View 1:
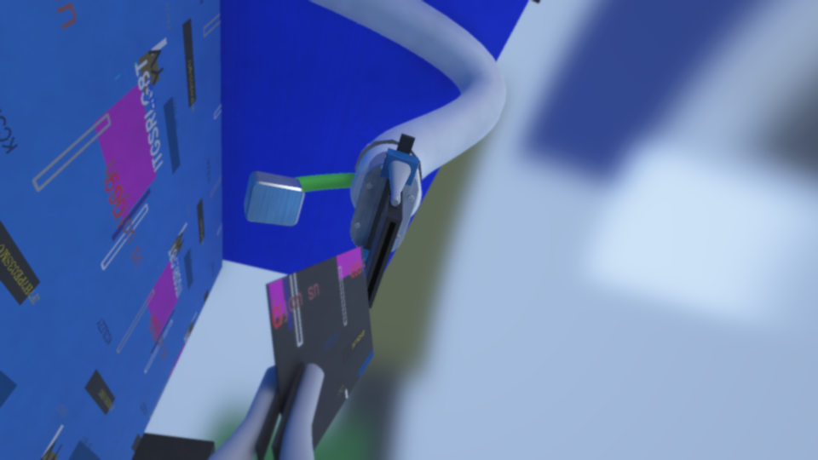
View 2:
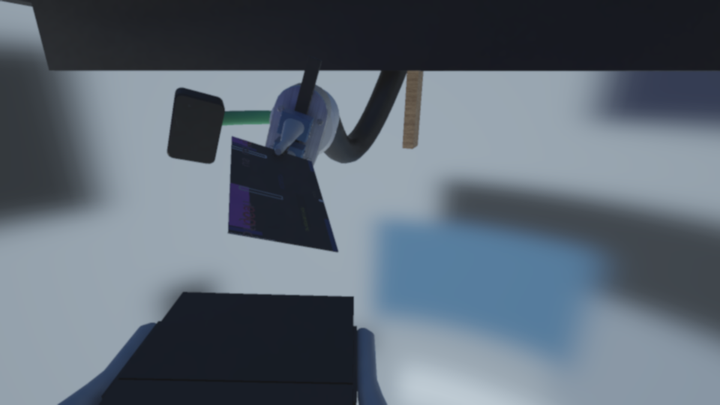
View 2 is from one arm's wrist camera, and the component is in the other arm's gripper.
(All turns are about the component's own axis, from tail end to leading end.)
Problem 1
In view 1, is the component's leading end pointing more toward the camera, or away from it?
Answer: Away

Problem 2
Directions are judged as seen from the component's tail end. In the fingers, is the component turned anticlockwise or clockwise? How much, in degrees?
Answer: Anticlockwise, 6°
